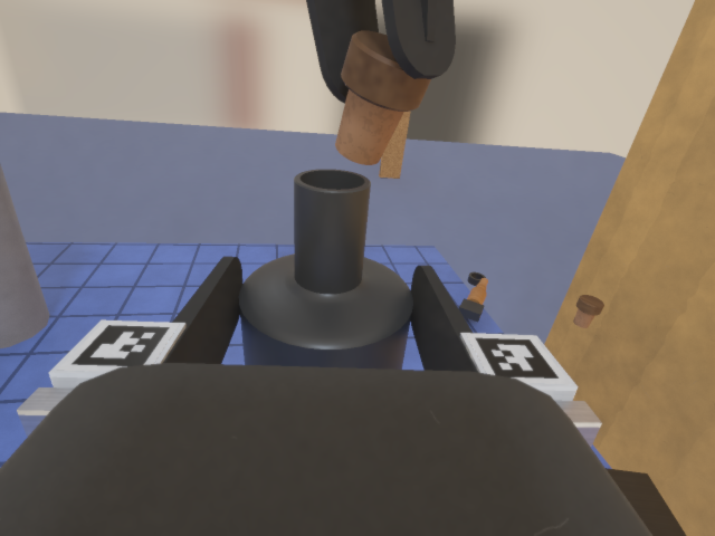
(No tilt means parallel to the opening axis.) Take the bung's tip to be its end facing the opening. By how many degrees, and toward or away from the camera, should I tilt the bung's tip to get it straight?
16 degrees, toward the camera.
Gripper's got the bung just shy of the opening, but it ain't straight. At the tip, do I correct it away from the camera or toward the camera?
Toward
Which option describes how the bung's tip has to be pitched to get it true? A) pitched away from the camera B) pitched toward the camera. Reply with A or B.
B
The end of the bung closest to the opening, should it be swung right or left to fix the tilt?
It should be swung right.
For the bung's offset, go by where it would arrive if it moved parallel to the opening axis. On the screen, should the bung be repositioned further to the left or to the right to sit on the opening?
It should be repositioned further to the left.
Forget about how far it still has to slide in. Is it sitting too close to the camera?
No
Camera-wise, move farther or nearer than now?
Nearer
